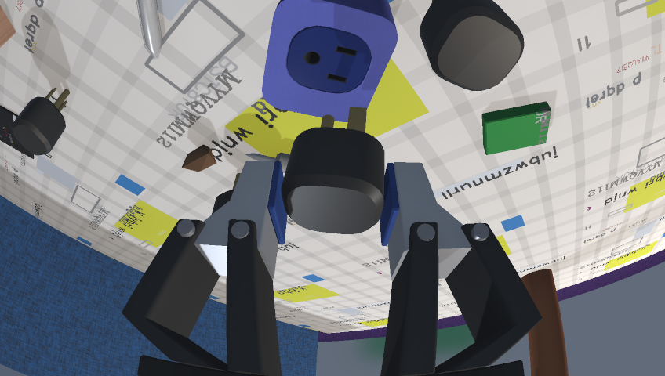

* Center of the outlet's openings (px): (327, 61)
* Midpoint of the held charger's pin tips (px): (343, 119)
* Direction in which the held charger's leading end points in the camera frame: [0.11, -0.80, 0.59]
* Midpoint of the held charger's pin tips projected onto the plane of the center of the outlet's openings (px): (344, 102)
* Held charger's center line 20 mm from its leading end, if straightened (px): (342, 159)
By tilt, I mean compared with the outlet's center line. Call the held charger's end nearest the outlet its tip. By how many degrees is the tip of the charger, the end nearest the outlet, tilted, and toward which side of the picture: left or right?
4.1° to the right
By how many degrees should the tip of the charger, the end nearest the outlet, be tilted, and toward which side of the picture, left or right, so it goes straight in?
4.1° to the left
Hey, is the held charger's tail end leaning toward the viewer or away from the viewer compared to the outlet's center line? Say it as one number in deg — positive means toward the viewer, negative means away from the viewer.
0.9
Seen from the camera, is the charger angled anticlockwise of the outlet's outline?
Yes
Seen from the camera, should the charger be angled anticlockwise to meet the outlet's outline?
No
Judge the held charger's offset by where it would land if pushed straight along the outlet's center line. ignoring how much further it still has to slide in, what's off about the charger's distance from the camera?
it's too far
